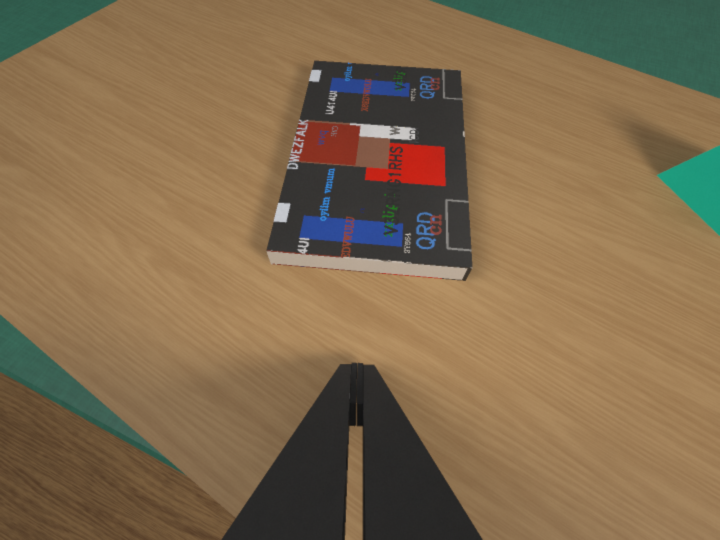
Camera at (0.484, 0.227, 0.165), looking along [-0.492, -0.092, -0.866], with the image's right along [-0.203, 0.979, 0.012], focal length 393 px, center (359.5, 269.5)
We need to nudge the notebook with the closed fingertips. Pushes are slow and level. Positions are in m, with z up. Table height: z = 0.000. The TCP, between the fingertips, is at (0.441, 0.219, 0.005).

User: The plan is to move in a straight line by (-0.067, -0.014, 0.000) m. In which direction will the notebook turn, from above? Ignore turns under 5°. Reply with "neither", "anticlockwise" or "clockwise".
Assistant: neither

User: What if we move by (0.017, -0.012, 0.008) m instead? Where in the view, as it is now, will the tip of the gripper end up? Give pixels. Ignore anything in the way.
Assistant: (316, 404)

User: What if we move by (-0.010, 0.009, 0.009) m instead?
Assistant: (383, 346)
